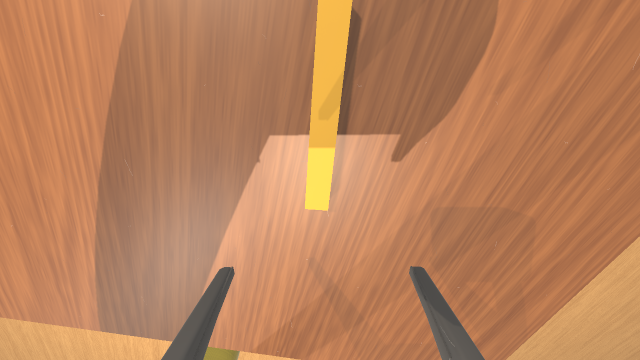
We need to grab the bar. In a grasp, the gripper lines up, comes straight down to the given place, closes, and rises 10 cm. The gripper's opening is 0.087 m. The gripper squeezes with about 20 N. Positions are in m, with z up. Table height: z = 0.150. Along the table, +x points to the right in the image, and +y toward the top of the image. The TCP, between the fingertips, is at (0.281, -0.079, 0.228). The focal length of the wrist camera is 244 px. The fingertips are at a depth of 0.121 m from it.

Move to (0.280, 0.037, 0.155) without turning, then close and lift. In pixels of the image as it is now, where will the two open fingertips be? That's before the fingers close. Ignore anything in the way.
(238, 11) and (398, 9)

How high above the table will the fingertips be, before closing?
0.005 m

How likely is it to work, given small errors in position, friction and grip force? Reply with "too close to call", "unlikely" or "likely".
likely
